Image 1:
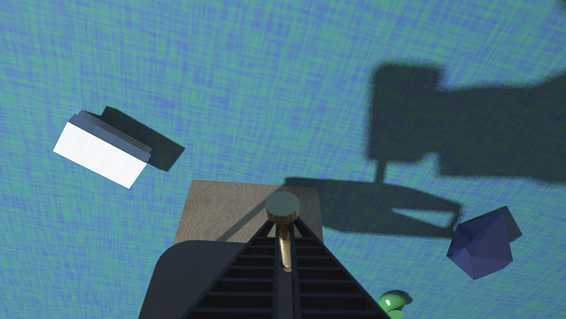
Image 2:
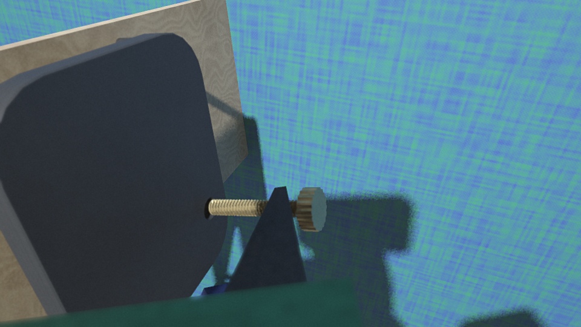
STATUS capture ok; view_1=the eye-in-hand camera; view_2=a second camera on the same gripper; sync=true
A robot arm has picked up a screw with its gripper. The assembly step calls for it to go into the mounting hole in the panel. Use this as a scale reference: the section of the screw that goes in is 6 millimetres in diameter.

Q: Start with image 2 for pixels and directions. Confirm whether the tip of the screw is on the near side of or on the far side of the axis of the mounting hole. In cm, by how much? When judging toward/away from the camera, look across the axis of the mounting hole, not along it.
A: Far side, 0.1 cm
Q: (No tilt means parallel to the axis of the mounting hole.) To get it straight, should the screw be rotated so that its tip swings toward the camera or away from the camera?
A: Toward the camera
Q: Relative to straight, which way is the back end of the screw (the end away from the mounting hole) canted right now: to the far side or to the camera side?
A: Camera side
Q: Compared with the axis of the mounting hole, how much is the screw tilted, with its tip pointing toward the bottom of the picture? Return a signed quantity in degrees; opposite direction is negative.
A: 5
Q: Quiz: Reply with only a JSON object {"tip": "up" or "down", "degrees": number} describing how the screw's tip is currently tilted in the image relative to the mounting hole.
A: {"tip": "down", "degrees": 5}
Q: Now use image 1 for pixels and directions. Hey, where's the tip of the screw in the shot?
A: (288, 262)
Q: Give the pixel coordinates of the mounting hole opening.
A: (288, 264)
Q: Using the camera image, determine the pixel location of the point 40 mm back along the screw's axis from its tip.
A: (282, 206)
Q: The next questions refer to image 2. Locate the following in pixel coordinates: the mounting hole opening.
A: (210, 208)
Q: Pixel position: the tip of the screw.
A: (213, 207)
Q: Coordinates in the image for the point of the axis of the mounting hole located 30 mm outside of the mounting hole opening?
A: (287, 218)
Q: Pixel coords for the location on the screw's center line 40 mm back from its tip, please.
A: (313, 209)
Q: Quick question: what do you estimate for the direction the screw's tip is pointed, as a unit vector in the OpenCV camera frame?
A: [-0.90, 0.03, 0.43]
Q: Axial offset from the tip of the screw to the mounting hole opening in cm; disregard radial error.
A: 0.1 cm
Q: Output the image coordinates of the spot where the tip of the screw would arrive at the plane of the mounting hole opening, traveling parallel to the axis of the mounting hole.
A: (211, 206)
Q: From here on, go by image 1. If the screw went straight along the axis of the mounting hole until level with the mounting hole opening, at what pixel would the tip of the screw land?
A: (288, 262)
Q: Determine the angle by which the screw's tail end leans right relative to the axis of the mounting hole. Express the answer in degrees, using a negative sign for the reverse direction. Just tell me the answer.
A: -8
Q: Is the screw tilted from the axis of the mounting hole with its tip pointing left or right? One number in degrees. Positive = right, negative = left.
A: 8
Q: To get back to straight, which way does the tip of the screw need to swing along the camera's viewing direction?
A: Toward the camera
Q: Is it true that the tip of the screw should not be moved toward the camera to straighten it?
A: No
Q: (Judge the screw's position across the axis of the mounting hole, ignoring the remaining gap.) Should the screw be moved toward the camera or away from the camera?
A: toward the camera
